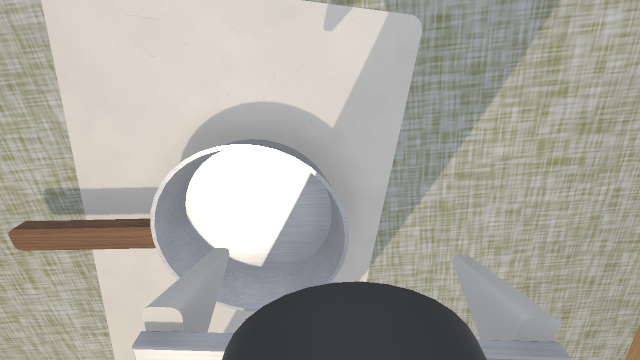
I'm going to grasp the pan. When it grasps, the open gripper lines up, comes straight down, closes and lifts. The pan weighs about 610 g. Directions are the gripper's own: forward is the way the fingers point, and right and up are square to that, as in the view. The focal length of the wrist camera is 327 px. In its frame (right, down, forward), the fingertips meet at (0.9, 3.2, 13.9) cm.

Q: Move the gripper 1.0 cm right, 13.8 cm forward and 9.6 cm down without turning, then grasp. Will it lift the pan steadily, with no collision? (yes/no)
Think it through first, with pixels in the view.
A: Open fingertips: (287, 247) and (389, 249)
Their height above the table: 2.5 cm
Way in: clear.
The fingers overlap it by 2.0 cm from their tips.
Width at the pads: 0.9 cm
Once gripped, the pads press on it about 20° from head-on.
Weight: about 610 g
Center of mass: (247, 220), 8.8 cm horizontally from the middle of where it's gripped
That's more twist than the pads can resist.
Answer: no
